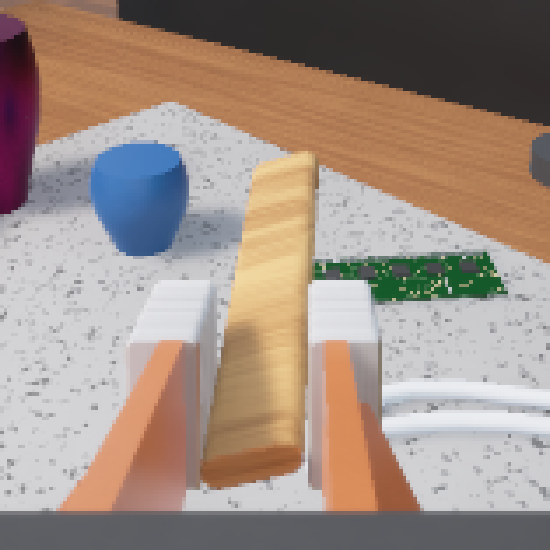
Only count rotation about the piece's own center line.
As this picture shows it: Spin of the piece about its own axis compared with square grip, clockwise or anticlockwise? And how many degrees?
17° anticlockwise
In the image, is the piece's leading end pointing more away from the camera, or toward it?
Away
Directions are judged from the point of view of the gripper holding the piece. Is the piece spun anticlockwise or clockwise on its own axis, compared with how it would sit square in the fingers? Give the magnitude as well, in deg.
17° anticlockwise
